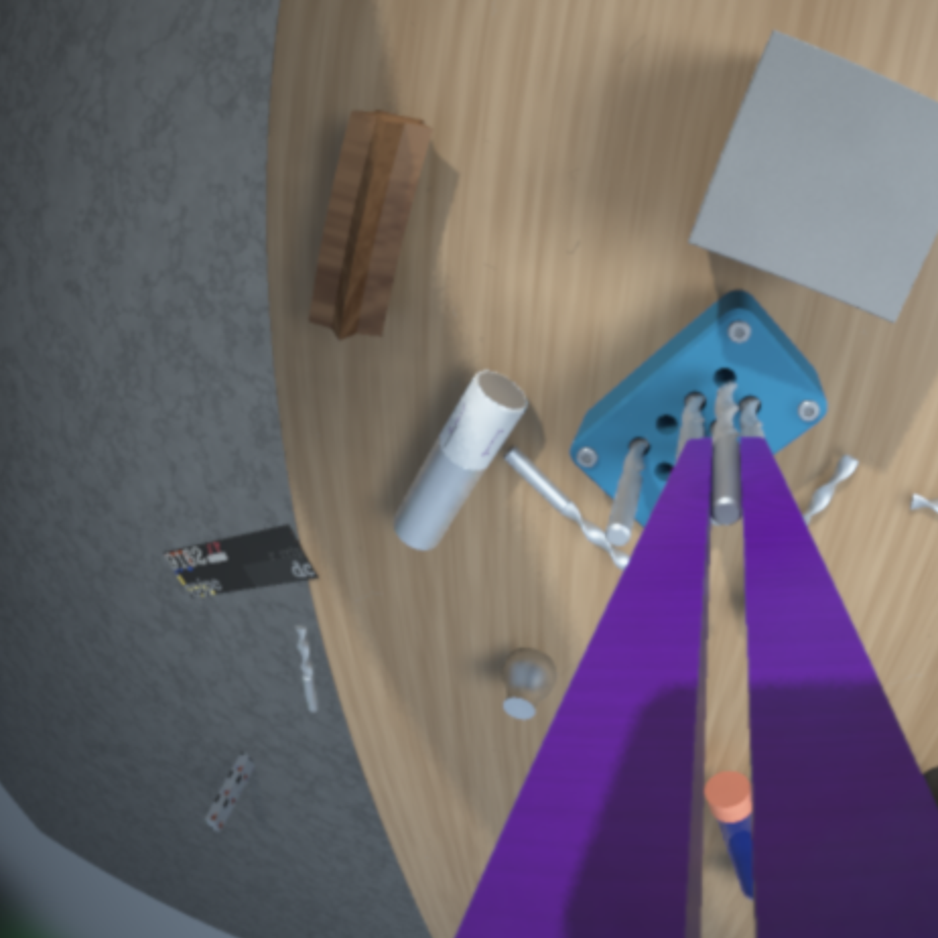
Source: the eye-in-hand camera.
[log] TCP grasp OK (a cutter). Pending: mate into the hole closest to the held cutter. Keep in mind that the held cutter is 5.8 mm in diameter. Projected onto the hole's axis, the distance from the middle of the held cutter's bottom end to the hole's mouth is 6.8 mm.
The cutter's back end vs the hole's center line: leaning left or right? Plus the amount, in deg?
0 degrees
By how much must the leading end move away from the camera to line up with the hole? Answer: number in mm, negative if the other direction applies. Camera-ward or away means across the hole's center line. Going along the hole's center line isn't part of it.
-0.3
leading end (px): (726, 389)
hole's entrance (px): (724, 378)
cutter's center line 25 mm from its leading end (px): (726, 431)
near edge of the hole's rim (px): (724, 367)
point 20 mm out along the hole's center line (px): (724, 408)
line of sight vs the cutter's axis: 22 degrees
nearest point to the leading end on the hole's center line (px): (724, 387)
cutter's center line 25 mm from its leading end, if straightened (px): (726, 431)
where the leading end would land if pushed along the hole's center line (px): (726, 379)
